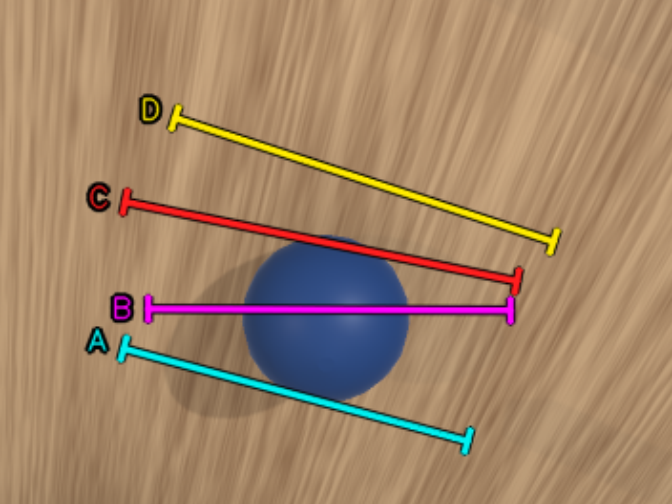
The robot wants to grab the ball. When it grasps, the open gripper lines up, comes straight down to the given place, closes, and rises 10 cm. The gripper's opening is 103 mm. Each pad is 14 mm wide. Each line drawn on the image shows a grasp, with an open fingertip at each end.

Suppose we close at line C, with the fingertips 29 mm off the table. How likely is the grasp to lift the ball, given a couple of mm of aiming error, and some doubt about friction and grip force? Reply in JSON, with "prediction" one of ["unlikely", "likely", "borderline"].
{"prediction": "unlikely"}
